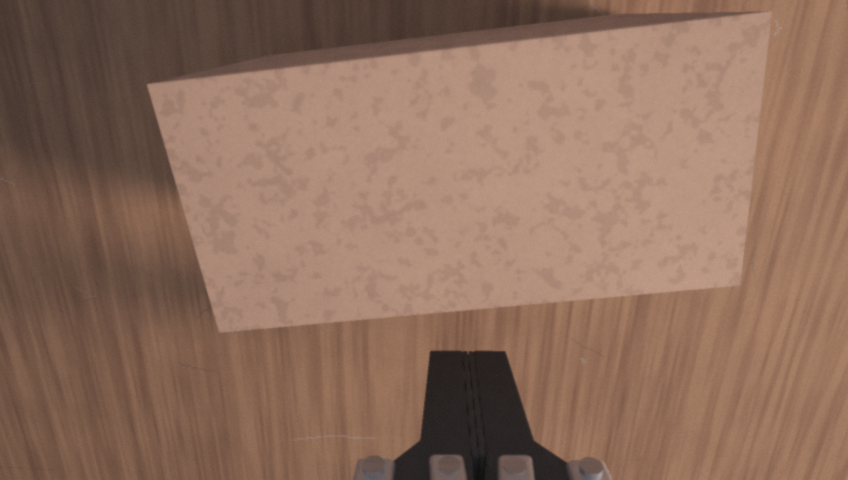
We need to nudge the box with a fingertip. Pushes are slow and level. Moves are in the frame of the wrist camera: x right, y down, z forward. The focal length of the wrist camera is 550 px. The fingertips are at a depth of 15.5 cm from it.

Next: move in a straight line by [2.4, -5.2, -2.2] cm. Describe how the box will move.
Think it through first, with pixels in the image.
The push goes from [467, 376] to [574, 183].
In the image, it goes mostly up.
The center of mass is at [454, 145].
The push's line passes right of the center of mass.
Pushing up, right of the center of mass, turns it counterclockwise.
Answer: It slides, and turns counterclockwise by about 25° (seen from above).

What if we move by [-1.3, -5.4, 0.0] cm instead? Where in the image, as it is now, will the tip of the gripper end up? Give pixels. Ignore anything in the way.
[419, 183]

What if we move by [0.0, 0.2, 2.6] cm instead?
[460, 362]

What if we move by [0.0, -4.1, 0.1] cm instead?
[466, 232]

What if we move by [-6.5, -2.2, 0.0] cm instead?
[235, 298]
